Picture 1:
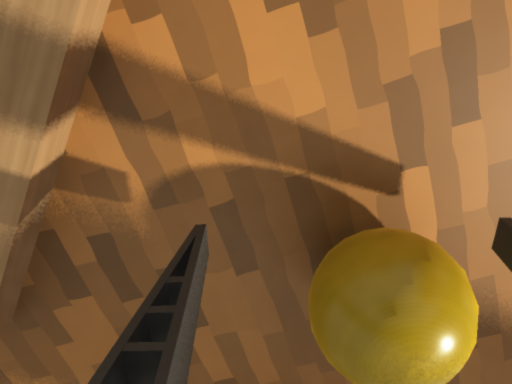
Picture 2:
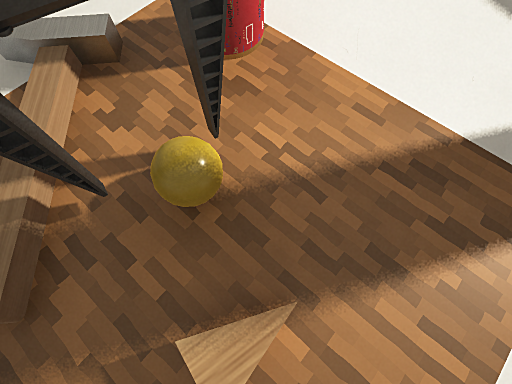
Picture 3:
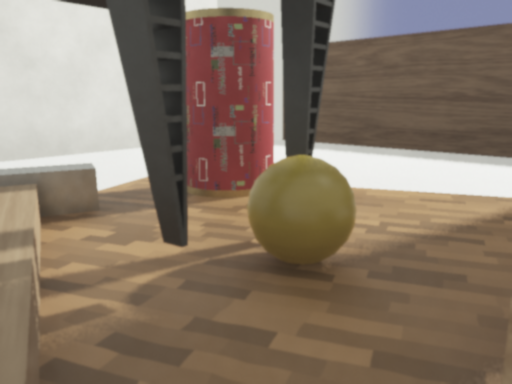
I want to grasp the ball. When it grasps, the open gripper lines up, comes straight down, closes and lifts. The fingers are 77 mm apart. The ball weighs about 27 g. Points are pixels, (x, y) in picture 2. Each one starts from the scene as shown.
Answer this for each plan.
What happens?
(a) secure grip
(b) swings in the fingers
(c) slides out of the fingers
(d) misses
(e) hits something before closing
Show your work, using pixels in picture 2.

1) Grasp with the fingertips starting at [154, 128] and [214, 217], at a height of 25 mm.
Way in: clear.
The fingers overlap it by 19 mm from their tips.
Width at the pads: 43 mm
Once gripped, the pads press on it about 10° from head-on.
Weight: about 27 g
Center of mass: [187, 171], 2 mm horizontally from the middle of where it's gripped
The pads can hold that.
Answer: a

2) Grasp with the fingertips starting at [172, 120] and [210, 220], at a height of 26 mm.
Way in: clear.
The fingers overlap it by 19 mm from their tips.
Width at the pads: 42 mm
Once gripped, the pads press on it about 10° from head-on.
Weight: about 27 g
Center of mass: [187, 171], 3 mm horizontally from the middle of where it's gripped
The pads can hold that.
Answer: a

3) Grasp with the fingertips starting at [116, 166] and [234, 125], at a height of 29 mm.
Way in: clear.
The fingers overlap it by 12 mm from their tips.
They meet a corner or a slope.
That's too steep for friction to hold.
Answer: c

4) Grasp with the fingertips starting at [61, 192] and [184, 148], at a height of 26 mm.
Way in: a finger hits the ball at [181, 140].
Answer: e

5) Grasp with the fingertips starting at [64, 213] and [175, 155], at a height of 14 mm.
Way in: a finger hits the ball at [170, 140].
Answer: e

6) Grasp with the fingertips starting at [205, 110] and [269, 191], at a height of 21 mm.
Way in: clear.
Between the pads: nothing. They close 7 mm to the side of it.
Answer: d
